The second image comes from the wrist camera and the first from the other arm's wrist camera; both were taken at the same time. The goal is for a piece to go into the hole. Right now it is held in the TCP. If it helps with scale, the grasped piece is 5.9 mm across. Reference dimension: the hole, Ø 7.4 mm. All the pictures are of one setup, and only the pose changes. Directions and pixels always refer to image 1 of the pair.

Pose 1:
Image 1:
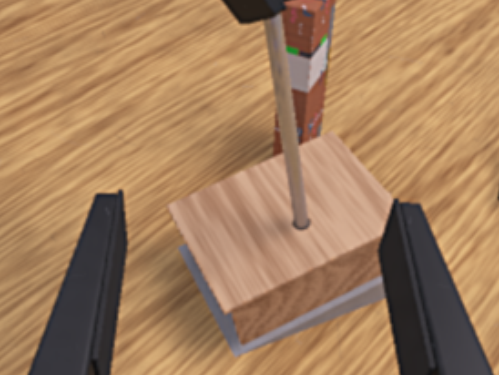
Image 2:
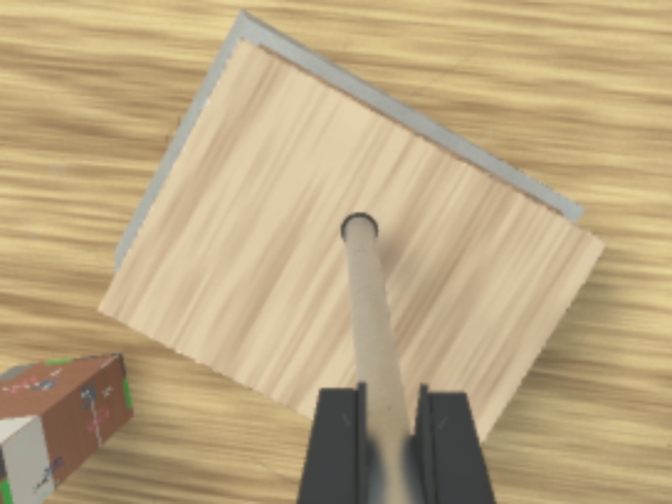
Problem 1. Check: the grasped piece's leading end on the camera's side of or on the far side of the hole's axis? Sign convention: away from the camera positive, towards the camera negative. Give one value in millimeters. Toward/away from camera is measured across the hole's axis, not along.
0.0
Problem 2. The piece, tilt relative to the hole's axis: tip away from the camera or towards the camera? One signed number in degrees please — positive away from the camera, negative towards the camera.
0
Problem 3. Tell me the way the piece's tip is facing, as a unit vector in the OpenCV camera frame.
[0.16, 0.72, 0.68]

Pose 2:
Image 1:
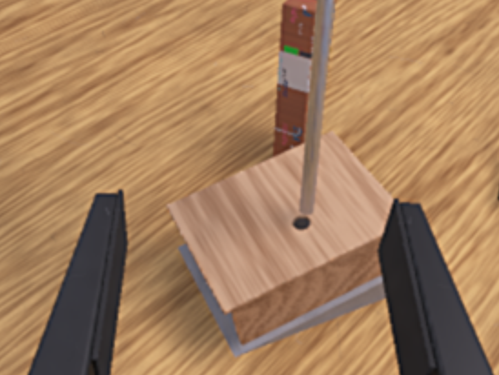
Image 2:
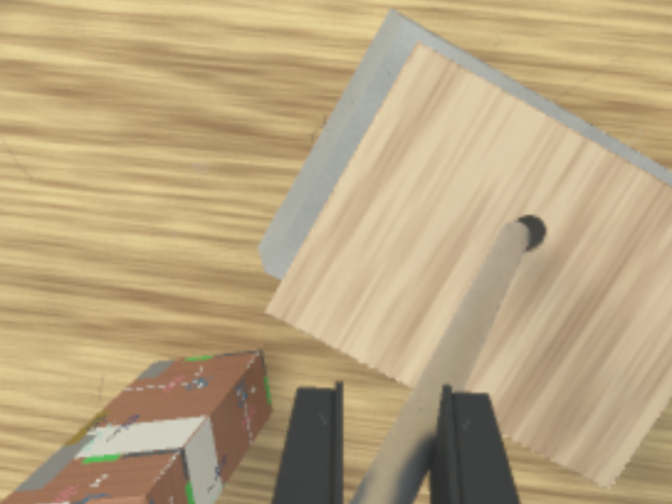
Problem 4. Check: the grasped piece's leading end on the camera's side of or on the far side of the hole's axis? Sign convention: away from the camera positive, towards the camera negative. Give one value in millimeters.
2.3
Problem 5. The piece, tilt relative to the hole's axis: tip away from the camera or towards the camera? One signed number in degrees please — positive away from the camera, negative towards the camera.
-11
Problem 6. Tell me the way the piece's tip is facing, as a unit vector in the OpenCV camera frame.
[-0.02, 0.85, 0.53]

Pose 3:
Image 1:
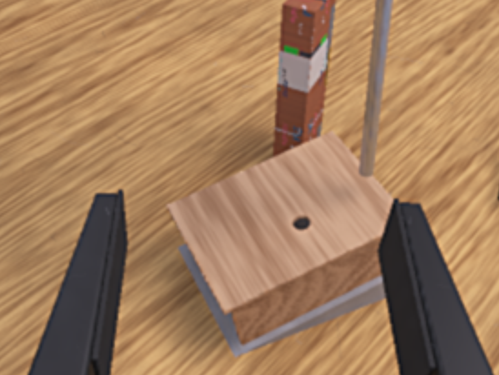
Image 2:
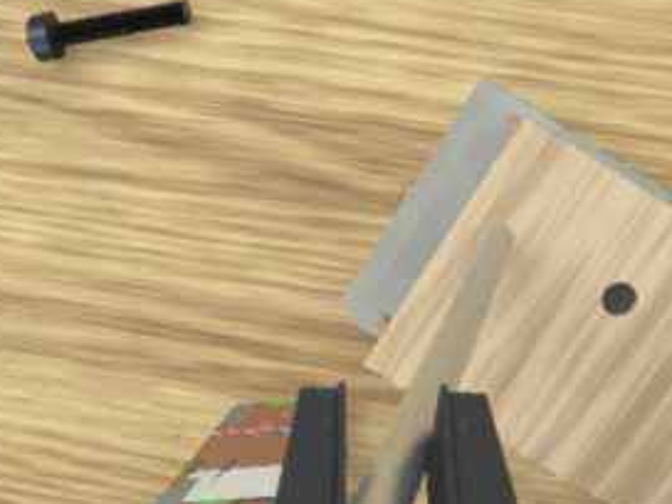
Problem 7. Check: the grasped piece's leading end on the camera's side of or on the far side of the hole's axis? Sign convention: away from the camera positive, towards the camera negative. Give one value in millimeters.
14.5
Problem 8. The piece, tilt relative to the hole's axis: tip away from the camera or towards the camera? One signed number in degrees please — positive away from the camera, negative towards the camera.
-12
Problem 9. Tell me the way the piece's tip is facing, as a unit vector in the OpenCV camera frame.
[0.01, 0.84, 0.54]

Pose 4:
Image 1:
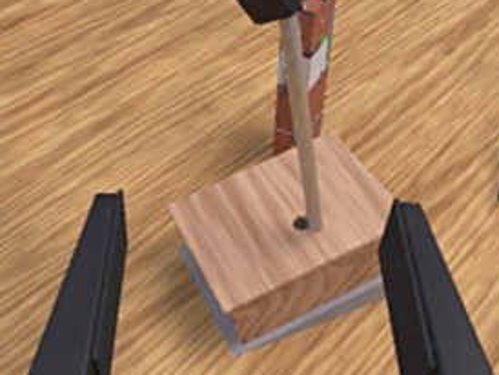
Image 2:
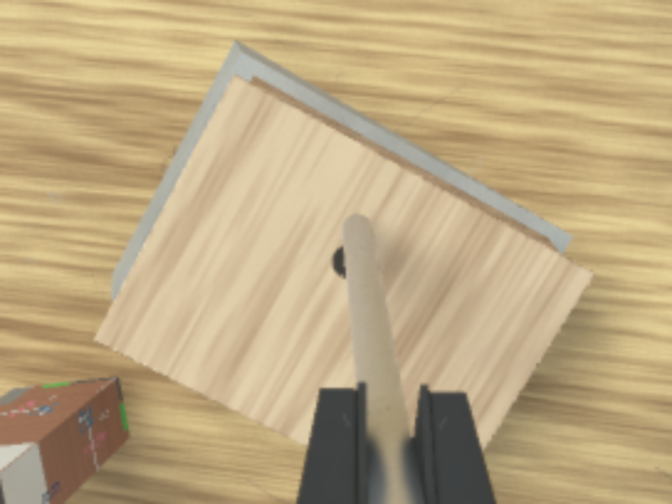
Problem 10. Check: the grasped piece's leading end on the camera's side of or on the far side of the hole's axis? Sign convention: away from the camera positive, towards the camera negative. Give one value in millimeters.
-5.5
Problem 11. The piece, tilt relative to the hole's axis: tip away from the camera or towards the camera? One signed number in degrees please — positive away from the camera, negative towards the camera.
0
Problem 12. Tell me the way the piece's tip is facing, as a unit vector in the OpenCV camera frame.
[0.16, 0.72, 0.68]

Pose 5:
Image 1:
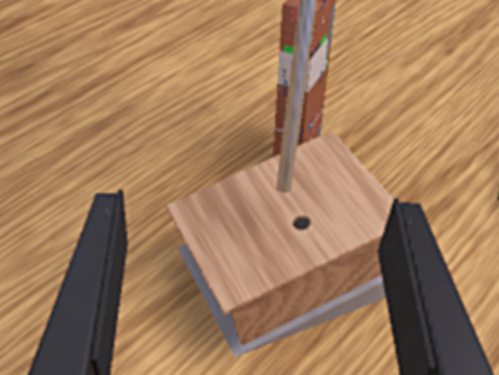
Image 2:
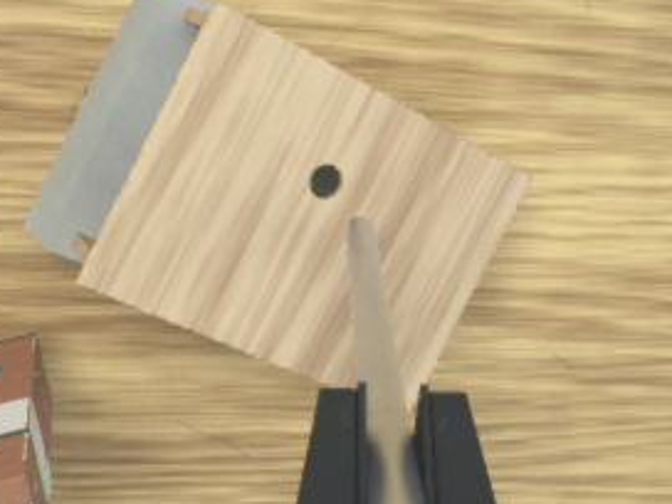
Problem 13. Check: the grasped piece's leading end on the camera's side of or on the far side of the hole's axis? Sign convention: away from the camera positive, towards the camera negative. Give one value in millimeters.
3.8
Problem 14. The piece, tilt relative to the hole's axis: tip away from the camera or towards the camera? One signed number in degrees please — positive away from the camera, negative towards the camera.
-16
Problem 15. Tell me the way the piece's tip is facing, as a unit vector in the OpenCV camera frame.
[-0.08, 0.89, 0.46]

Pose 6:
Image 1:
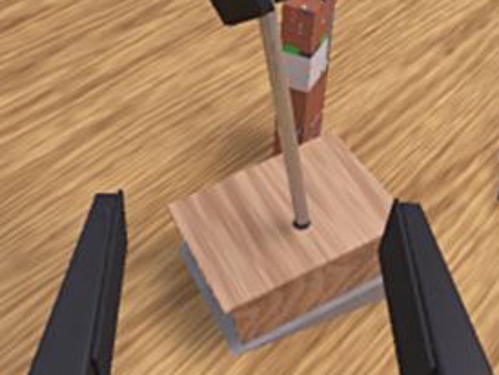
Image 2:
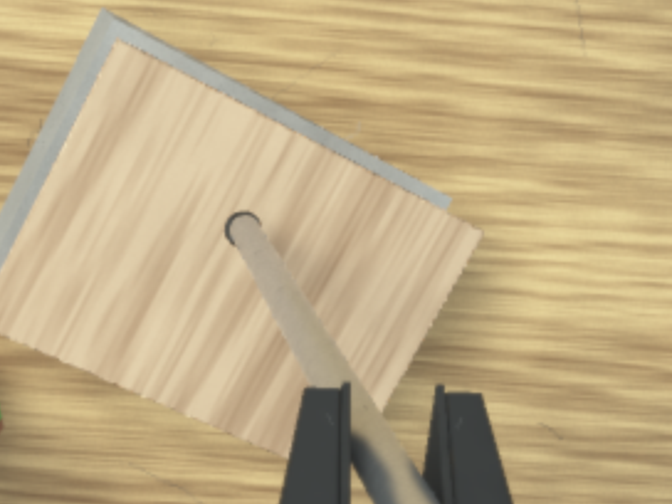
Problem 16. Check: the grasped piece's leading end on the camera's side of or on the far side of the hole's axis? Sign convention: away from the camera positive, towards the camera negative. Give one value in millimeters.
-0.4
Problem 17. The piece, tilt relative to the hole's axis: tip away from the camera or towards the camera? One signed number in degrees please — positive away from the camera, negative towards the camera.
1
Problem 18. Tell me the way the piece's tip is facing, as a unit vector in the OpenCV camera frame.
[0.18, 0.70, 0.70]
